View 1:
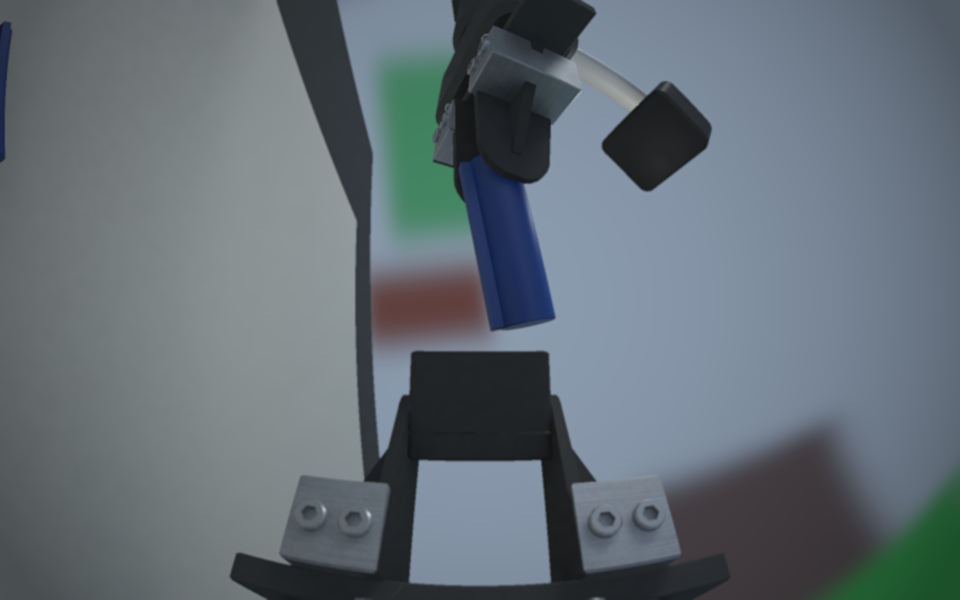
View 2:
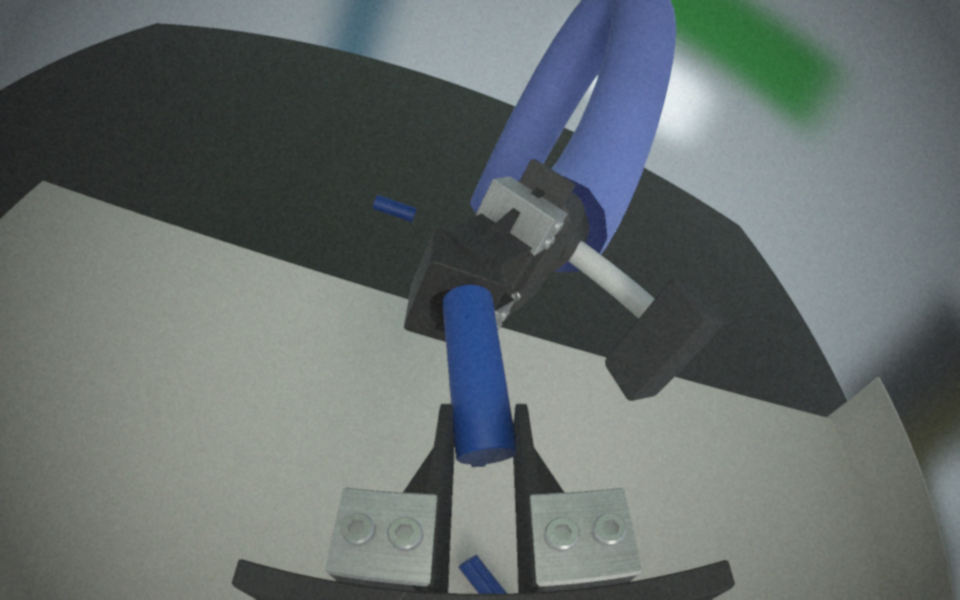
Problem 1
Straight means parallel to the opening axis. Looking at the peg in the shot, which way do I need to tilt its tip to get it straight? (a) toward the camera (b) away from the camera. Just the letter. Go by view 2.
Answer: b

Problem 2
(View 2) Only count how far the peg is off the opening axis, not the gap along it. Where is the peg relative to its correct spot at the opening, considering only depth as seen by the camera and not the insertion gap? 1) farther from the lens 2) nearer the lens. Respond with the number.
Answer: 2

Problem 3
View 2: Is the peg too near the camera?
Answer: Yes

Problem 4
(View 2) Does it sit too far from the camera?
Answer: No.

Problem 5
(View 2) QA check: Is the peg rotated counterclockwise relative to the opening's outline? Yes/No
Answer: Yes

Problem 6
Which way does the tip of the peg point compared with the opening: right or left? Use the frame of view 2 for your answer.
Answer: Left

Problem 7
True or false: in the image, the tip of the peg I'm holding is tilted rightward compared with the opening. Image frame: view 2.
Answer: False

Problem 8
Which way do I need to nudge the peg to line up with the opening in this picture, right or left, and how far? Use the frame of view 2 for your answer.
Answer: Left, 4.7 mm

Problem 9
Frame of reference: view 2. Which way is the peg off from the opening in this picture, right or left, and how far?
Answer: Right, 4.7 mm

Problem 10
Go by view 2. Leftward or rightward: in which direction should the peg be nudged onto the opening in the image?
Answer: Leftward
